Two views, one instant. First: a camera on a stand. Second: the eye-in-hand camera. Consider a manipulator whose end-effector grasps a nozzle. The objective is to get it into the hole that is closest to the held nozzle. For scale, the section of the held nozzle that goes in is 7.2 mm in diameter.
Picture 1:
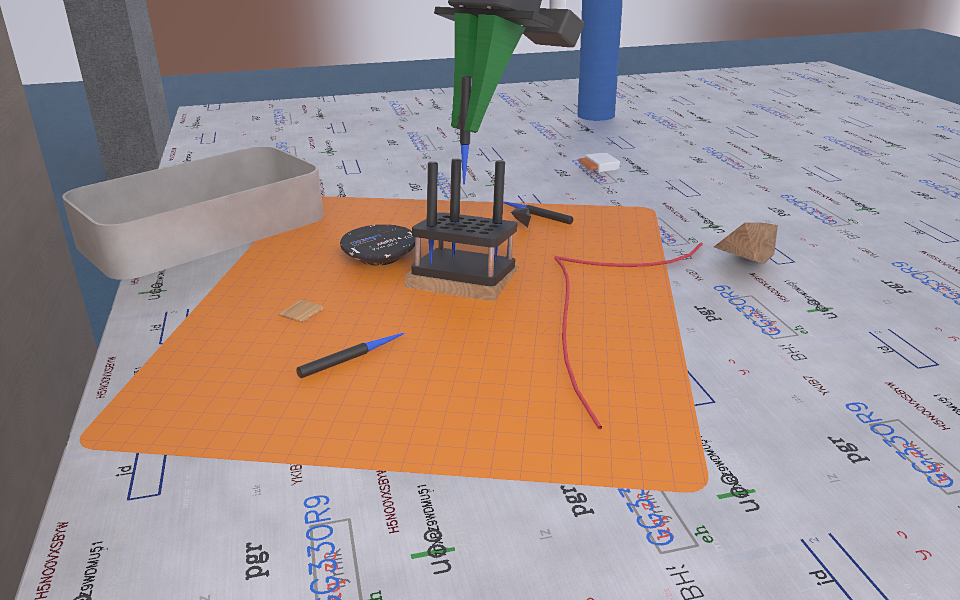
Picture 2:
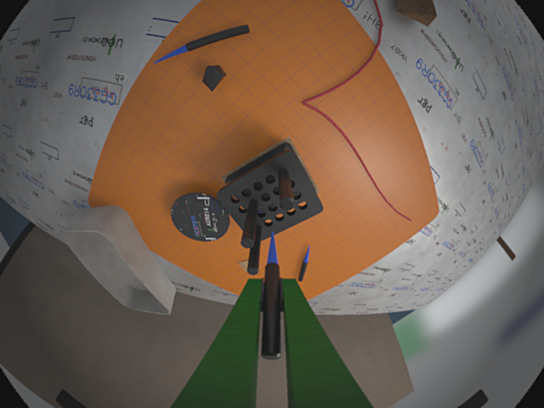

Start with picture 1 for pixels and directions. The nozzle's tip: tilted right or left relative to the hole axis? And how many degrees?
0°
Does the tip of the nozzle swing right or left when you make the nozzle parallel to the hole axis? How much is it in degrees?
0°
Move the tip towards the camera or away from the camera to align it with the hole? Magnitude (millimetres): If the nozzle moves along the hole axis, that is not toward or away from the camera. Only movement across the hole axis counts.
Towards, 0.1 mm
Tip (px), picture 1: (463, 184)
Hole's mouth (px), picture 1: (462, 226)
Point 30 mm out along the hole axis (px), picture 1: (463, 191)
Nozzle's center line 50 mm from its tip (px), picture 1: (465, 124)
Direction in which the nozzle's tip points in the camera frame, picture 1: [-0.03, 0.94, 0.34]
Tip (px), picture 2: (272, 232)
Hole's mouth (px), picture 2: (272, 207)
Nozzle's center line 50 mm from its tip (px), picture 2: (272, 288)
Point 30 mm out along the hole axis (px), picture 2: (272, 227)
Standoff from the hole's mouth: 36.2 mm
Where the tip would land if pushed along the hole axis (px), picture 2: (272, 207)
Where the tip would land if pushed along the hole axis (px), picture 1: (462, 226)
